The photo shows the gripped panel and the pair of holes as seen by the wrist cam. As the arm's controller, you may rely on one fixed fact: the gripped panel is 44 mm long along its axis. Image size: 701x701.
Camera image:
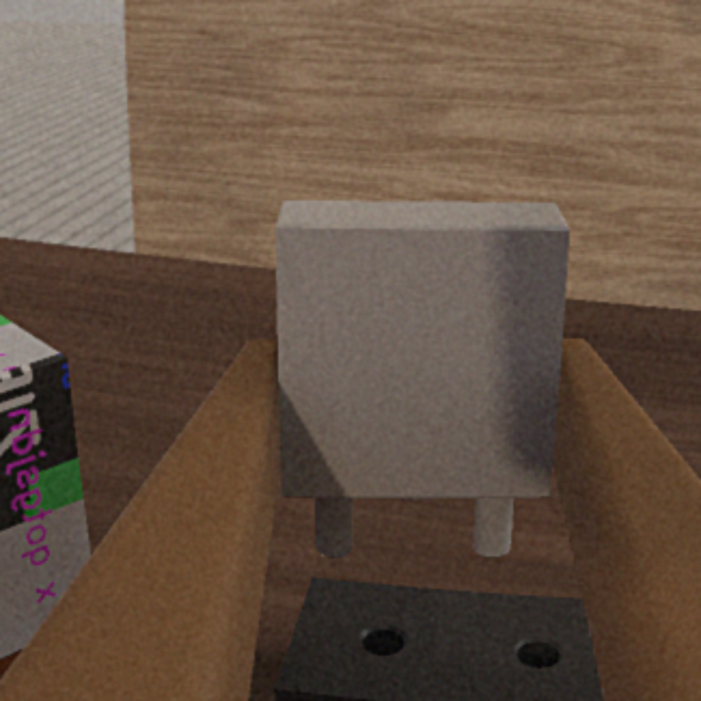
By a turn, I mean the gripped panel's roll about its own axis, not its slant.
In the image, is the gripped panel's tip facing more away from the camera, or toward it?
Away
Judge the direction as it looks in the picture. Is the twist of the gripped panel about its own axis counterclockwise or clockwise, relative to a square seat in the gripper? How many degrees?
Counterclockwise, 0.5°
